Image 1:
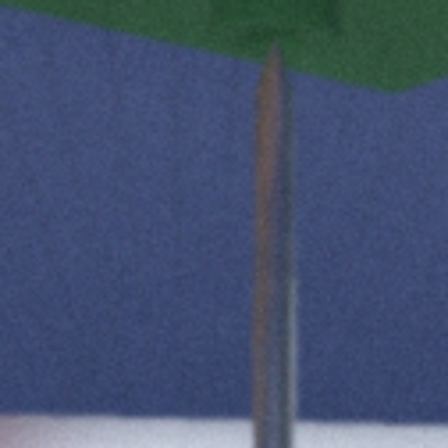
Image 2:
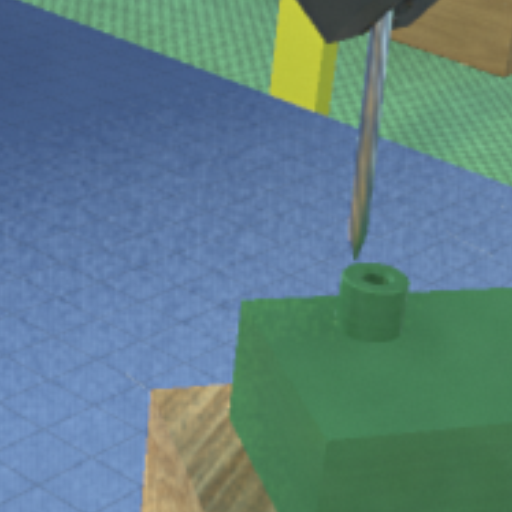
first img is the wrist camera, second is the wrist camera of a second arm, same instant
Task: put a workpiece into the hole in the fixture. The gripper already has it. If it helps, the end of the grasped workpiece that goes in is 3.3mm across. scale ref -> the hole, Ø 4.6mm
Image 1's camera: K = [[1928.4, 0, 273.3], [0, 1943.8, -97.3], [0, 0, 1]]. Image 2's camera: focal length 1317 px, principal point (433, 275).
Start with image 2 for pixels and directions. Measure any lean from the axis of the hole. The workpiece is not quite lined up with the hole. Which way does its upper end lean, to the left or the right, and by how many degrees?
To the left, 2.1°

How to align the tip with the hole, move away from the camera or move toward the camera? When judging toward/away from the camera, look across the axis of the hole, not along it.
Toward

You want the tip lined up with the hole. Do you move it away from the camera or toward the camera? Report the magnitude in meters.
0.0022 m toward

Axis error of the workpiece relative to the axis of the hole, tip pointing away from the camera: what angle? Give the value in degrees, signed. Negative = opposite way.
-2.6
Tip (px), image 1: (273, 39)
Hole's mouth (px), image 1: (274, 39)
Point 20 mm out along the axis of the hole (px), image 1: (269, 271)
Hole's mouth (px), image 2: (376, 276)
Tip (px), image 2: (354, 260)
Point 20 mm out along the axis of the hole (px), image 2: (394, 162)
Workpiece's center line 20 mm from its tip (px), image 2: (367, 143)
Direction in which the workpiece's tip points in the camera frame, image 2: [-0.12, 0.92, 0.38]
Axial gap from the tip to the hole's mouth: 0.0013 m
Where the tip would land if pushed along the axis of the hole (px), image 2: (353, 267)
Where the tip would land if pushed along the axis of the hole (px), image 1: (274, 24)
